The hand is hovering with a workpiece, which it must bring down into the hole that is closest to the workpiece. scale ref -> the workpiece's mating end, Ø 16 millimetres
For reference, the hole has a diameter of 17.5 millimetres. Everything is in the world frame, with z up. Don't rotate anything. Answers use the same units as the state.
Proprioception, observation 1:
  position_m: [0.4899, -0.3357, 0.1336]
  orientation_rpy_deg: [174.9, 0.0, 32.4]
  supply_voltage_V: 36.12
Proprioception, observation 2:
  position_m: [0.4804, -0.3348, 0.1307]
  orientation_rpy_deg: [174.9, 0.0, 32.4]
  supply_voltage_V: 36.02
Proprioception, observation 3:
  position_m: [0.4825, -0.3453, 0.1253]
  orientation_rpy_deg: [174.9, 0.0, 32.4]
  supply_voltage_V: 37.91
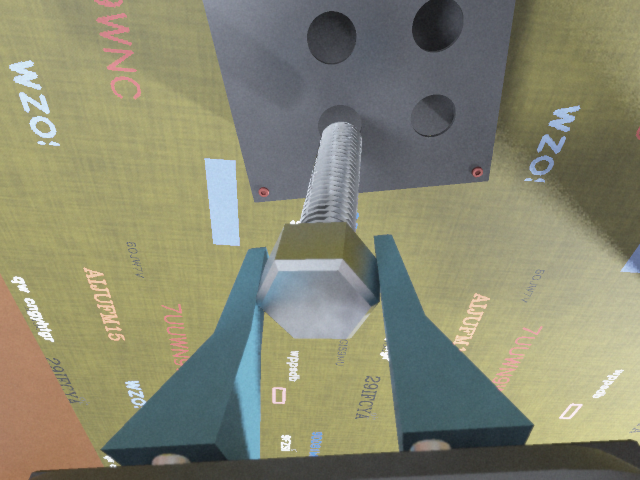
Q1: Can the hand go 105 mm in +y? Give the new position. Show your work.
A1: Now at [0.4825, -0.3453, 0.1253]
Move by [0.0000, 0.1050, 0.0000]
x: 0.4825 + 0.0000 = 0.4825
y: -0.3453 + 0.1050 = -0.2403
z: 0.1253 + 0.0000 = 0.1253
Final answer: [0.4825, -0.2403, 0.1253]
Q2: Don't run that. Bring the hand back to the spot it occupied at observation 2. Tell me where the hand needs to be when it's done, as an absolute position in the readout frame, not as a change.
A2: [0.4804, -0.3348, 0.1307]
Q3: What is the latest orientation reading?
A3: [174.9, 0.0, 32.4]
